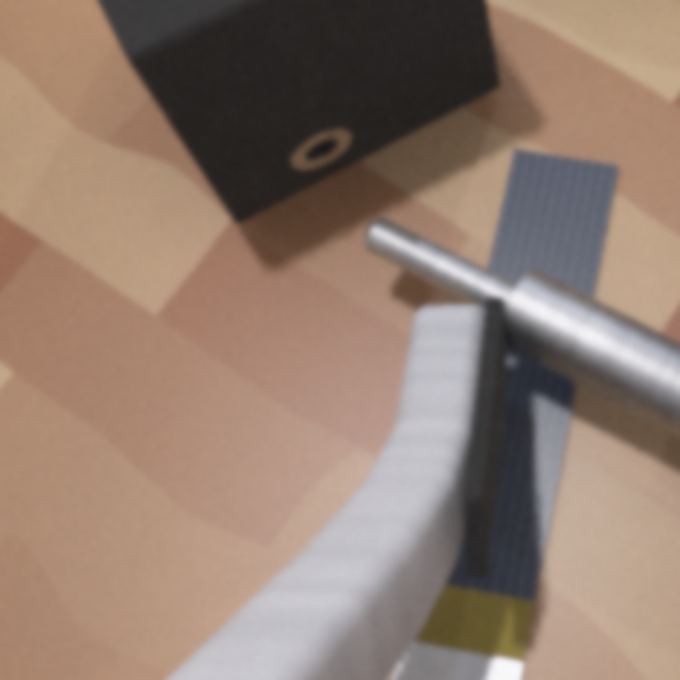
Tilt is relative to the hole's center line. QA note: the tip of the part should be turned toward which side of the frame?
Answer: Right
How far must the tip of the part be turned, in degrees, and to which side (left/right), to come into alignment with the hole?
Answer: 32 degrees, right
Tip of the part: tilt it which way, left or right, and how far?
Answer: 32° to the right
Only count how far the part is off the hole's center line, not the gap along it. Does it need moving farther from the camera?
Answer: Yes.
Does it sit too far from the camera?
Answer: No.
